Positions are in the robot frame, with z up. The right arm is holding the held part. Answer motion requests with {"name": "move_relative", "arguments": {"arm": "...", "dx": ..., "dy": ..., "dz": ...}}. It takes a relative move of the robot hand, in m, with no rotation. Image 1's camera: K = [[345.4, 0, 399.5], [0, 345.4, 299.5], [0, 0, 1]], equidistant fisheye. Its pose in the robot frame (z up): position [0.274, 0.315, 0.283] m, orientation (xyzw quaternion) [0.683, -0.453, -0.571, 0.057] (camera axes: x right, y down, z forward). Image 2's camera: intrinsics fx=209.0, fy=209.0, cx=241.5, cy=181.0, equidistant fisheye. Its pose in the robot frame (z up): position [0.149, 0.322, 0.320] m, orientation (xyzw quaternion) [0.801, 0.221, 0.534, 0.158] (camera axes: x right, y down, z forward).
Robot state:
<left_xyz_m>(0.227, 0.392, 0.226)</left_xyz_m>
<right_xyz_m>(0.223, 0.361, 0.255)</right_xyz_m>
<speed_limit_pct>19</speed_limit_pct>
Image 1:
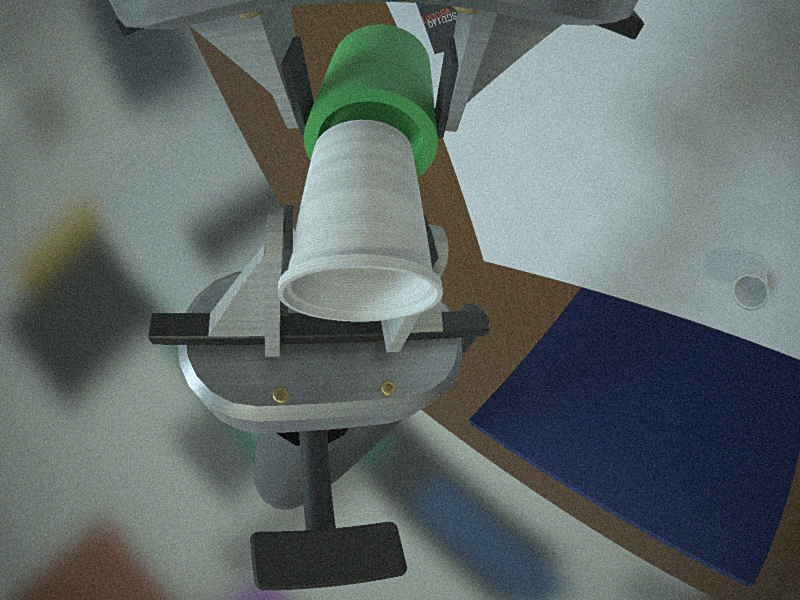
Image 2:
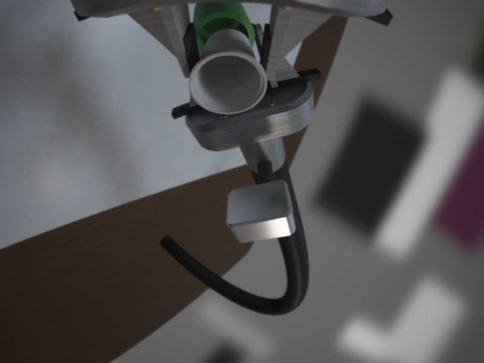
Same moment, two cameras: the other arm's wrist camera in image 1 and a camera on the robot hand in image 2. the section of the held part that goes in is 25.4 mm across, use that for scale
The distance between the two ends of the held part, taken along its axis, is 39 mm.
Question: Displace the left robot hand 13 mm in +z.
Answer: {"name": "move_relative", "arguments": {"arm": "left", "dx": 0.000, "dy": 0.000, "dz": 0.013}}

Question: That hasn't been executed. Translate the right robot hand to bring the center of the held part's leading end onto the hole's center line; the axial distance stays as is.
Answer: {"name": "move_relative", "arguments": {"arm": "right", "dx": -0.003, "dy": 0.000, "dz": -0.001}}

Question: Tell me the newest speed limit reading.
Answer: 19%
